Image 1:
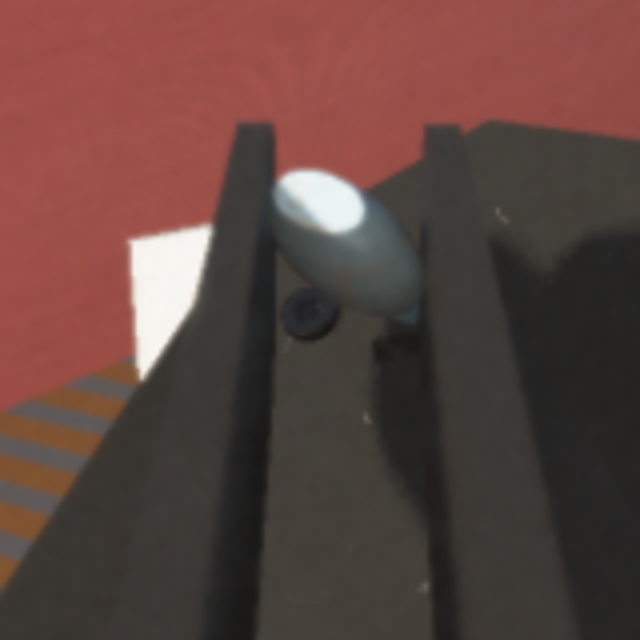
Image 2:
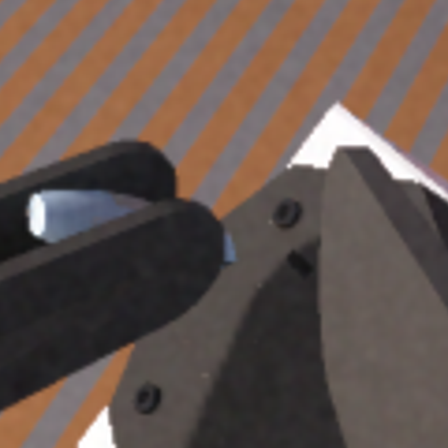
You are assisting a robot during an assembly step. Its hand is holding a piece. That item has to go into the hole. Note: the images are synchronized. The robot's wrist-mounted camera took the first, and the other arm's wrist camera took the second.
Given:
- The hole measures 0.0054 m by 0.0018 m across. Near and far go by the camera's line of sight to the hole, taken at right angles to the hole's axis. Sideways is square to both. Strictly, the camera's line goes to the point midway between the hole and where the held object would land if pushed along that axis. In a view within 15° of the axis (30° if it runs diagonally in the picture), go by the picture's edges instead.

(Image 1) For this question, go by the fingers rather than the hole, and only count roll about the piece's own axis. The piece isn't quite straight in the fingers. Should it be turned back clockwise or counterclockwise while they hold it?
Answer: It should be turned back counterclockwise, 21 degrees.
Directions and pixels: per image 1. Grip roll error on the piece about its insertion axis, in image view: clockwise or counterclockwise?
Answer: clockwise
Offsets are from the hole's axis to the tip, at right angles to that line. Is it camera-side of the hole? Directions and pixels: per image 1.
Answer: Yes.
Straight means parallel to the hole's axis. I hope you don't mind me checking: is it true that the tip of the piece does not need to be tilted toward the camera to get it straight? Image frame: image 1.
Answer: No
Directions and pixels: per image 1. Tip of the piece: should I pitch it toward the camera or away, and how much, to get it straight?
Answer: Toward, 17°
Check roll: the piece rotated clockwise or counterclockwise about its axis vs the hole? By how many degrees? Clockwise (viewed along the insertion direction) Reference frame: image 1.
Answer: Clockwise, 31°
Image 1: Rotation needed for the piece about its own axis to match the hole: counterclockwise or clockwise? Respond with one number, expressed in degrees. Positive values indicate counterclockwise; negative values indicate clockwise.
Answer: +31
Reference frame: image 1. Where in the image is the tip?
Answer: (385,306)
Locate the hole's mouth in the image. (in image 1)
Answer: (410,343)
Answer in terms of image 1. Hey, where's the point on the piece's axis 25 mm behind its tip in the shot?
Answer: (327,215)
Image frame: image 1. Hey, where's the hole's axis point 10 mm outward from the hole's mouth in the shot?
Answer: (385,274)
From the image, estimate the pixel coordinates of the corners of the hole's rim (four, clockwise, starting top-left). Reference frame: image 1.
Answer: (371,339), (445,325), (448,347), (374,361)
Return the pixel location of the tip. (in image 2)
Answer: (230,248)
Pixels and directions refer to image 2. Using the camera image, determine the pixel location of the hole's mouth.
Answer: (298,263)
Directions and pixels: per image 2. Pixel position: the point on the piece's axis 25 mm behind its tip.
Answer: (59,218)
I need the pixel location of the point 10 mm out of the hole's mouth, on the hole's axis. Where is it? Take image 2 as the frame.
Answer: (248,232)
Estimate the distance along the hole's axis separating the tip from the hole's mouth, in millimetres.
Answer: 11 mm
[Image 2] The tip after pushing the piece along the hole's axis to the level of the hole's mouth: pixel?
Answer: (284,280)
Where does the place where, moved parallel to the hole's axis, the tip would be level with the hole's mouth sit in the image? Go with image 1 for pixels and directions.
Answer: (412,378)
